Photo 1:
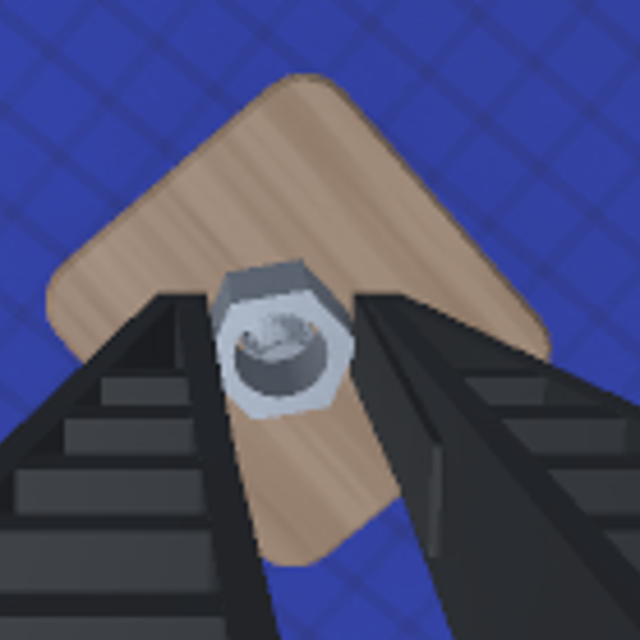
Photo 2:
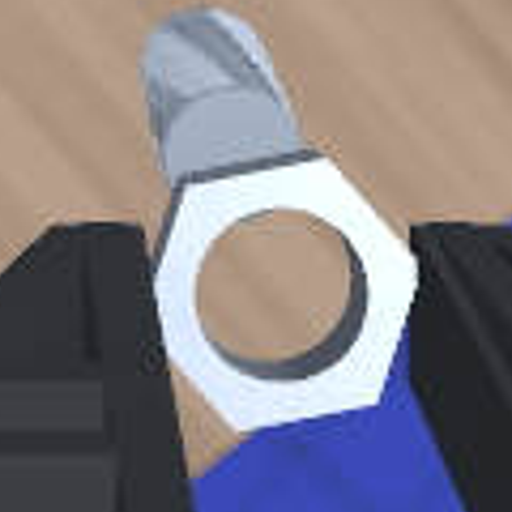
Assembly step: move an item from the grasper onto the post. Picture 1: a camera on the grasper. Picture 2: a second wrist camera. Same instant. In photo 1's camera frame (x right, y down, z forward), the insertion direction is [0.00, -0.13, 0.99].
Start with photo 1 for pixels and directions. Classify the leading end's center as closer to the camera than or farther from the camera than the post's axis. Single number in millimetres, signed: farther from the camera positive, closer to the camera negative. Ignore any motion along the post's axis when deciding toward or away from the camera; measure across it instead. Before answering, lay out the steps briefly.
Photo 1: leading end at (273, 321), post at (290, 377)
Photo 2: leading end at (268, 277), post at (231, 156)
Let g be the gap along the axis, d the offset away from photo 1's camera, and s the offset to the right in photo 1
s ≈ 0.2 mm
In photo 1 it looks -5.7 mm out along the axis: 0.35 g + 0.94 d = -5.7
In photo 2 it looks 6.8 mm out along the axis: 0.29 g - 0.96 d + 0.02 s = 6.8
Solving: g = 1.5 mm, d = -6.6 mm
So: -6.6
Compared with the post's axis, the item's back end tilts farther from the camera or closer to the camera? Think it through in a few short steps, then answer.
If it were straight, the item would be seen about 18° from end-on
It's seen about 29° from end-on
Its back end leans 29 - 18 = 11° farther from the camera, so its leading end points closer to the camera
So: farther
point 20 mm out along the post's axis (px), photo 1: (316, 456)
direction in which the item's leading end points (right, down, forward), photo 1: [0.00, -0.33, 0.95]
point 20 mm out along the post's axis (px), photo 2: (269, 277)
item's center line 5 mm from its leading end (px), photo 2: (277, 290)
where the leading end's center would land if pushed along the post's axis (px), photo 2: (265, 268)
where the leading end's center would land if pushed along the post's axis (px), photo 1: (272, 316)
